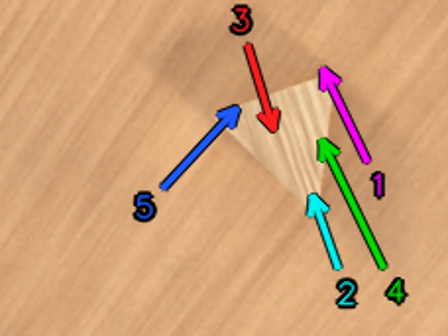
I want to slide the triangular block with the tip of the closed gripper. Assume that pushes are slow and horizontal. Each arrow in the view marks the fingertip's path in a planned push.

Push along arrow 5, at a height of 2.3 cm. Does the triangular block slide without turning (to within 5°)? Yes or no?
No
